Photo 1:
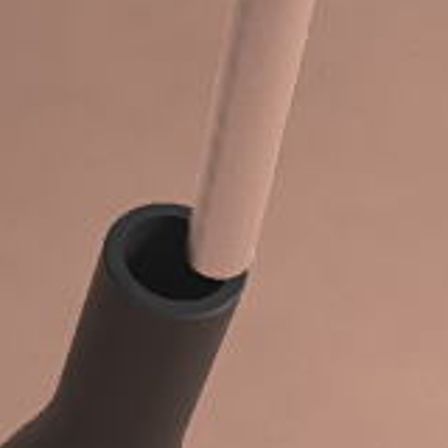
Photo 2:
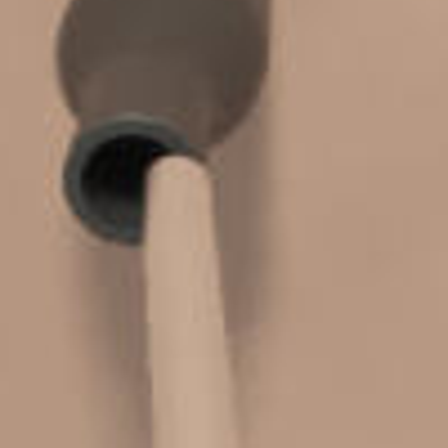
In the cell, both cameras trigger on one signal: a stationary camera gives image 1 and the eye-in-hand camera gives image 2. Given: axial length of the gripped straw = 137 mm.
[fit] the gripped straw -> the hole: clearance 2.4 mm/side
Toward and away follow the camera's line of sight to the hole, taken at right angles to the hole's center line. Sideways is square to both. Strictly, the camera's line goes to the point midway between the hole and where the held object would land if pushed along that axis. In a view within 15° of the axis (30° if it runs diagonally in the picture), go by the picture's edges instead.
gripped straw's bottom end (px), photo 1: [218, 249]
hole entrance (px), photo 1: [176, 257]
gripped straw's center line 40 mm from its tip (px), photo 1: [270, 12]
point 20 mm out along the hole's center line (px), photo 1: [218, 142]
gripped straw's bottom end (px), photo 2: [175, 186]
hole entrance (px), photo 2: [131, 181]
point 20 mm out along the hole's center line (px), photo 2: [118, 236]
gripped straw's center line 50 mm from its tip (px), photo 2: [192, 405]
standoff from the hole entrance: 9.3 mm
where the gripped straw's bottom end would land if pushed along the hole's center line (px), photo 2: [179, 162]
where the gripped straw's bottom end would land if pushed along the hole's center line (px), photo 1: [199, 300]
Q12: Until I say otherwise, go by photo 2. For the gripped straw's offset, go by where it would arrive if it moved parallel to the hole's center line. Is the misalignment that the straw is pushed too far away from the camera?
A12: No
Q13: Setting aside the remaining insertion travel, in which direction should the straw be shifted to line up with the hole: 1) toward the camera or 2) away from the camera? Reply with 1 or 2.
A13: 2
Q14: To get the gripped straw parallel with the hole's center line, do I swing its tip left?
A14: no
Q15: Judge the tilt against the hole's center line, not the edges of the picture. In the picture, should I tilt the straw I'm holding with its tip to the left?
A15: No
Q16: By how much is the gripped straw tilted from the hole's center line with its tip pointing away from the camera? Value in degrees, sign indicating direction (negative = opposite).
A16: -5.8
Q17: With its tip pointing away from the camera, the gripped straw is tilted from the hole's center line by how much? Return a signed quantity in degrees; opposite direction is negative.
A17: -5.8
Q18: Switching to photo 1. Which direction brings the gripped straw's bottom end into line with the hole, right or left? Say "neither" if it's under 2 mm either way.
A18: left
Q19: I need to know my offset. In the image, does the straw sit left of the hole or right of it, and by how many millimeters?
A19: Right of it, 4.1 mm
